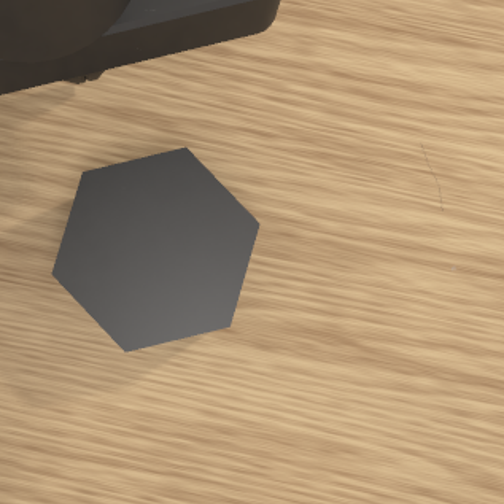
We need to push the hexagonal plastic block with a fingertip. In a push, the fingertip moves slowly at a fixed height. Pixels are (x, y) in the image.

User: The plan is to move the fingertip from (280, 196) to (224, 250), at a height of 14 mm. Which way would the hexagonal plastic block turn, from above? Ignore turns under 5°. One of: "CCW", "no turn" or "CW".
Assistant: CW
